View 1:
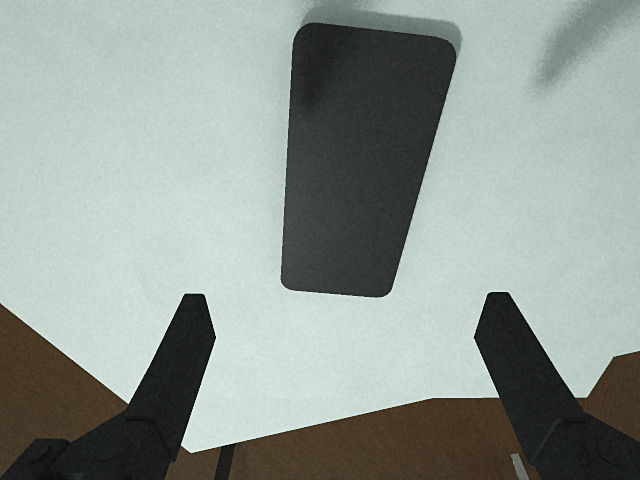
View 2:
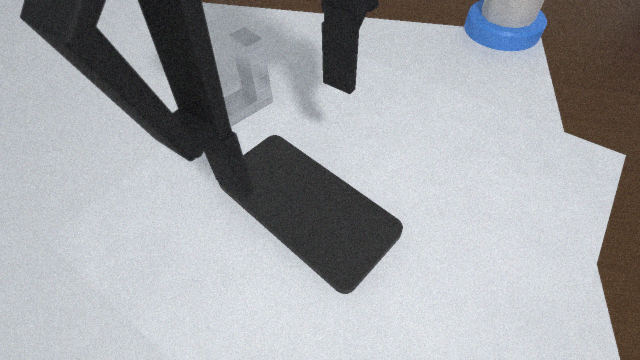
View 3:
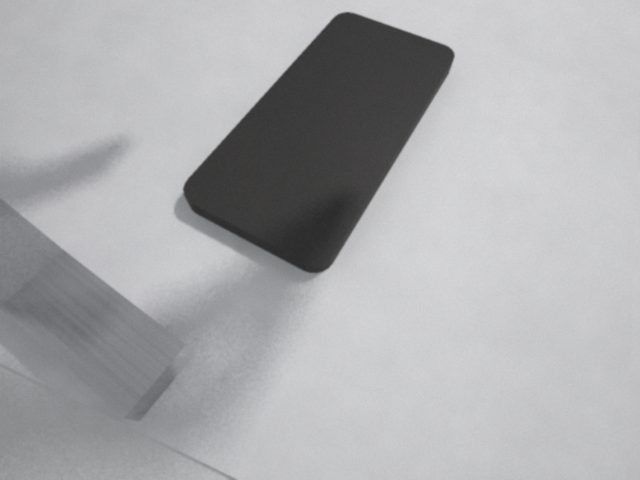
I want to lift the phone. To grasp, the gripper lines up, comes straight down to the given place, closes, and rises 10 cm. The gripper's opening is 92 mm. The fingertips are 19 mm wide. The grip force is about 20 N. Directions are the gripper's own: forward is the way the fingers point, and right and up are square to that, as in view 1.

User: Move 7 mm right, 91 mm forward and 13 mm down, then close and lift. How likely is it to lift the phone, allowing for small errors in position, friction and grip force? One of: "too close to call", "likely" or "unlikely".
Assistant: too close to call
